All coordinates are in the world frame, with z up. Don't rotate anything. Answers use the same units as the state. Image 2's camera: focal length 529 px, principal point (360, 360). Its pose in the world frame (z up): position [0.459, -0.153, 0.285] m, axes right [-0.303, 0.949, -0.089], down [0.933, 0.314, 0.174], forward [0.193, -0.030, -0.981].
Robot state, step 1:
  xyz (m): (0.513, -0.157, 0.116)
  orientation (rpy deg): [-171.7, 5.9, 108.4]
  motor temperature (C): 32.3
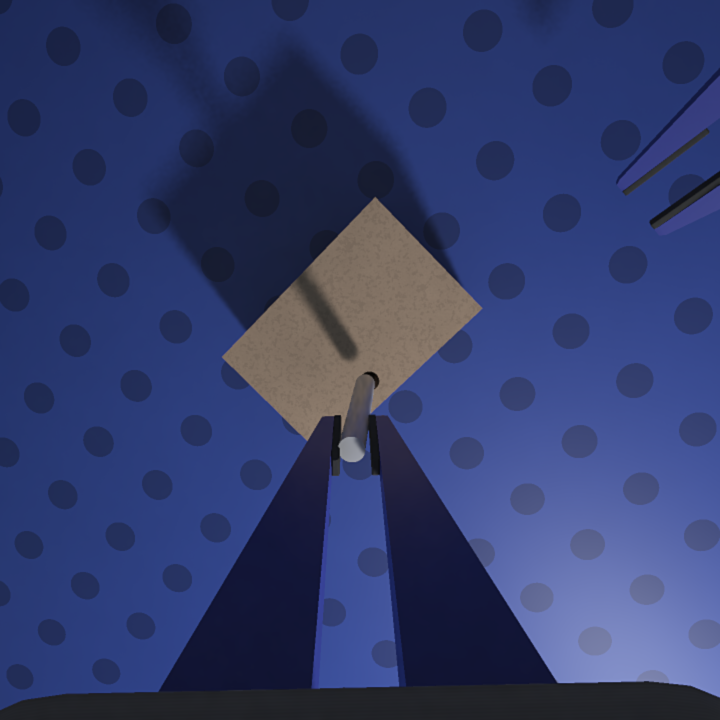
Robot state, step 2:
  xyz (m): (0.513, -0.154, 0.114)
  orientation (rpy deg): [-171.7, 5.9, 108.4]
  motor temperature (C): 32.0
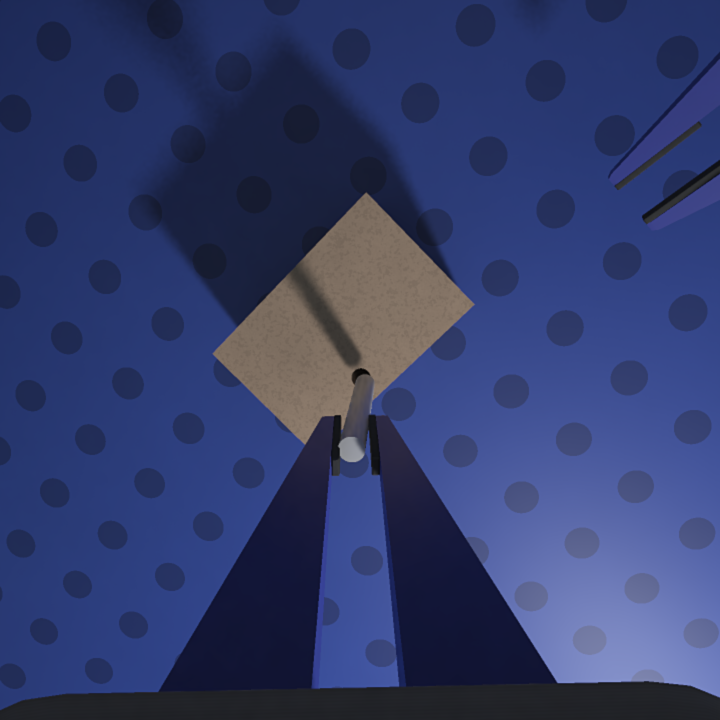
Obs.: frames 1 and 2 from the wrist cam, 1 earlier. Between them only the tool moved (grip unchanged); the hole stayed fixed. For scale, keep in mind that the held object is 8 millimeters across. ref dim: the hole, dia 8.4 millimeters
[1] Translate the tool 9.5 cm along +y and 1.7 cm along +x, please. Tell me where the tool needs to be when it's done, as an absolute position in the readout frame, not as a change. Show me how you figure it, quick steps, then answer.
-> Now at (0.513, -0.154, 0.114)
Move by (0.017, 0.095, 0.000)
x: 0.513 + 0.017 = 0.530
y: -0.154 + 0.095 = -0.059
z: 0.114 + 0.000 = 0.114
Answer: (0.530, -0.059, 0.114)
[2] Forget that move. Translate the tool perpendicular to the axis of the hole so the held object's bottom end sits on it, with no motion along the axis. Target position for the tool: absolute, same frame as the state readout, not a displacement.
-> (0.513, -0.156, 0.114)
